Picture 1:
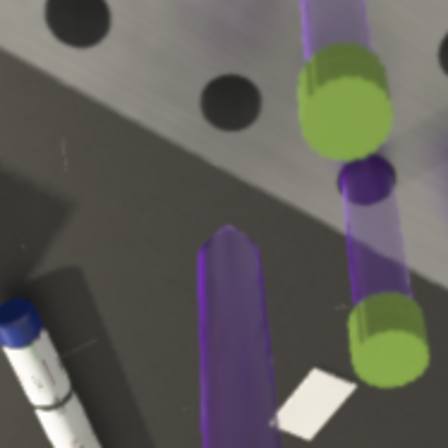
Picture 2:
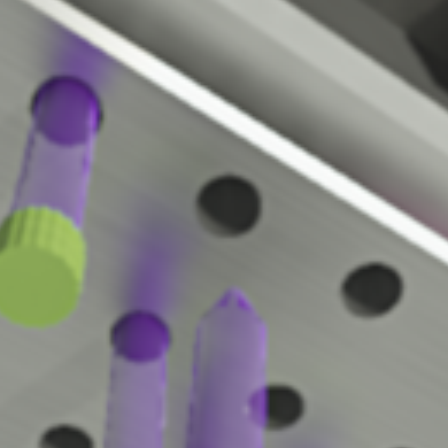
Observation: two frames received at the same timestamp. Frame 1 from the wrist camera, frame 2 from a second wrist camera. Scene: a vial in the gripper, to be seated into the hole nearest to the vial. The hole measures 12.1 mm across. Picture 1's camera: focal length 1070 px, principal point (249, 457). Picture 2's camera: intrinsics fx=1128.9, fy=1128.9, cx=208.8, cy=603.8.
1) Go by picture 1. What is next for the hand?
Tilt the vial's rear end 3° left and 6° farther from the camera, pivoting on its tip. Move the vial 0.0043 m closer to the camera. Then slide it straight in.

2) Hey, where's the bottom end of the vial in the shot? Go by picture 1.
(227, 232)

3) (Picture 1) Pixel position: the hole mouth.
(231, 103)

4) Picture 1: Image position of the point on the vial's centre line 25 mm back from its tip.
(233, 314)

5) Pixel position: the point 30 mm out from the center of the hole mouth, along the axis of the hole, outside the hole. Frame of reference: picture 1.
(229, 192)

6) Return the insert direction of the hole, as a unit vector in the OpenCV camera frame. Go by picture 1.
[0.00, -0.73, 0.68]

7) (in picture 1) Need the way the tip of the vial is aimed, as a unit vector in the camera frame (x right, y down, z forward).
[-0.05, -0.66, 0.75]

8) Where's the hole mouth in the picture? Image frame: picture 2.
(228, 207)

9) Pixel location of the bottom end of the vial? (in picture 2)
(233, 294)

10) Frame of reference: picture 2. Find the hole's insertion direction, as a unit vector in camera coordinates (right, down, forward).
[0.00, -0.73, 0.68]

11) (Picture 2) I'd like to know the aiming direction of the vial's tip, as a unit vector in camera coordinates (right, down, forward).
[0.05, -0.80, 0.60]

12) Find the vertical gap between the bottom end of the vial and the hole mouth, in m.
0.0353

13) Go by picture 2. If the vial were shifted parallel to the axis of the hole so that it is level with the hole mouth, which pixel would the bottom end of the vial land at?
(230, 183)

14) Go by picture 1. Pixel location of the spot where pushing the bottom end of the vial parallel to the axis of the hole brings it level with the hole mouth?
(230, 124)
